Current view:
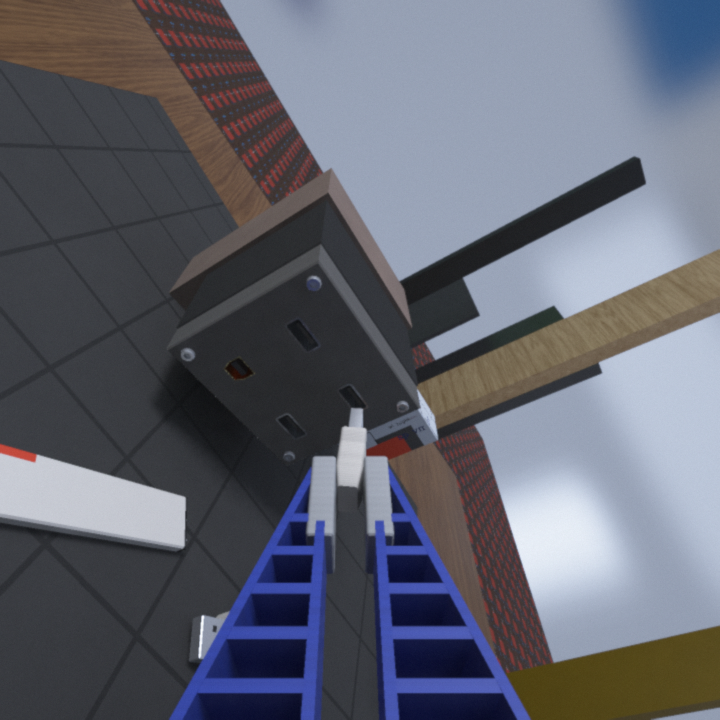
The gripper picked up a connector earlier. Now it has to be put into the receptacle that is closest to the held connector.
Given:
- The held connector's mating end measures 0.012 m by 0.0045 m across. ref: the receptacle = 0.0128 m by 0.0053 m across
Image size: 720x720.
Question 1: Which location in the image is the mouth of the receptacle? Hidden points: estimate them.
(352, 398)
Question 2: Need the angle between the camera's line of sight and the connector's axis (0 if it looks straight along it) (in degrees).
44 deg
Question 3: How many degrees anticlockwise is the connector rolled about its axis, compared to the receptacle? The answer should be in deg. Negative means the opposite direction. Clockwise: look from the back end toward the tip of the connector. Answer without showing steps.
-31
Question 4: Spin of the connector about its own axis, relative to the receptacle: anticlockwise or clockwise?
Clockwise
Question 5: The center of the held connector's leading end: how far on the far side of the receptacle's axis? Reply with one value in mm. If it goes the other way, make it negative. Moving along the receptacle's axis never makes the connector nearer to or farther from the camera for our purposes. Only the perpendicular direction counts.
2
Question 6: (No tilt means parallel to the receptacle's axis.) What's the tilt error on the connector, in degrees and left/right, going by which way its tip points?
5° right
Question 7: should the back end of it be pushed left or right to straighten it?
right
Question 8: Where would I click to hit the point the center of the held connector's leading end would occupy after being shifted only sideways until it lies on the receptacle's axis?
(352, 415)
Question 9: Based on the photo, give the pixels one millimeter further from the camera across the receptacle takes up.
2.0
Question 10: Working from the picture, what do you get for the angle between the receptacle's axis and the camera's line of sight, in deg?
41 deg
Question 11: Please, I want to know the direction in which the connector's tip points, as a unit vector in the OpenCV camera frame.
[0.09, -0.59, 0.80]
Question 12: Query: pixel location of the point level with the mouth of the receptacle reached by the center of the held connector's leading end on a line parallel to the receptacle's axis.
(356, 403)
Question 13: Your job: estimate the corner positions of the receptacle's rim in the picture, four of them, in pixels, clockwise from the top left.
(338, 390), (349, 384), (367, 406), (355, 411)
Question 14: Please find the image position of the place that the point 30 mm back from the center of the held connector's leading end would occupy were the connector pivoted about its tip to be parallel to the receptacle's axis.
(358, 485)
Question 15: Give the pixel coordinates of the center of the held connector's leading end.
(356, 420)
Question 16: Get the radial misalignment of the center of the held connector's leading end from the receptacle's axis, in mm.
3 mm
